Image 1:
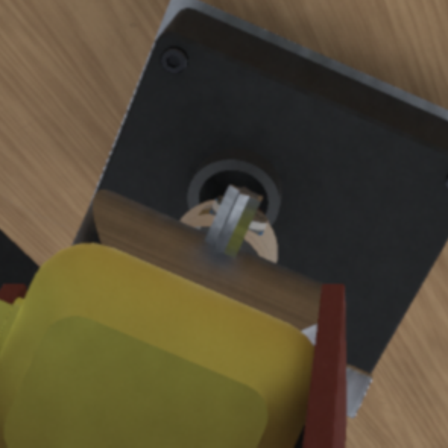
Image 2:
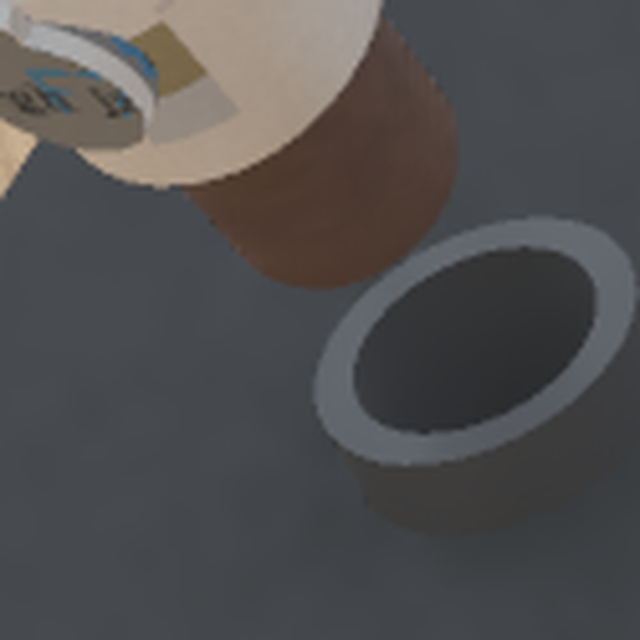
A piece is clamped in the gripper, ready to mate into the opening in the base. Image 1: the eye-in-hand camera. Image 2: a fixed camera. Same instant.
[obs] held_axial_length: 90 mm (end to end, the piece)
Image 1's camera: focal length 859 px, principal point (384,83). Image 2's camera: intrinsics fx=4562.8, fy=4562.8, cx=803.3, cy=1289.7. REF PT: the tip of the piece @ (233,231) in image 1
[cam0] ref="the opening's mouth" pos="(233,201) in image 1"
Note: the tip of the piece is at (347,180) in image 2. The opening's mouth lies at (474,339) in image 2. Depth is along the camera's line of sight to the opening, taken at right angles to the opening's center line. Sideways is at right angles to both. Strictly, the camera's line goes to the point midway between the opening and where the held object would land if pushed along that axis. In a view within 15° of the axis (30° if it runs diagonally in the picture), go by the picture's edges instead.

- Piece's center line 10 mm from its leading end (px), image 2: (270,88)
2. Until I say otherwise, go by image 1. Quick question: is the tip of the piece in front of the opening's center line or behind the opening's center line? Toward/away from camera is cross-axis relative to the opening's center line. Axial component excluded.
In front
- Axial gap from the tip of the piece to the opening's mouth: 13.9 mm
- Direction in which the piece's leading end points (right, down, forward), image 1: [-0.05, -0.07, 1.00]
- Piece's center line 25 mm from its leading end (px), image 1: (217,263)
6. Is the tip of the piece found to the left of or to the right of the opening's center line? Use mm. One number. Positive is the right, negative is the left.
2.2
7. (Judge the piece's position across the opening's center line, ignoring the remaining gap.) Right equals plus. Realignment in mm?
-2.2 mm
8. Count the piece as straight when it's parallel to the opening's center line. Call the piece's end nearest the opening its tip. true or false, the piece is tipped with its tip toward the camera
false
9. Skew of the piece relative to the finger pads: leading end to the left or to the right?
Left
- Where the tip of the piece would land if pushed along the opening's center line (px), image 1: (243,200)
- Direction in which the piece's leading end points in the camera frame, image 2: [0.35, 0.31, 0.88]
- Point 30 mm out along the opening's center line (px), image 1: (208,274)
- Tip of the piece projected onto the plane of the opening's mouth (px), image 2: (438,351)
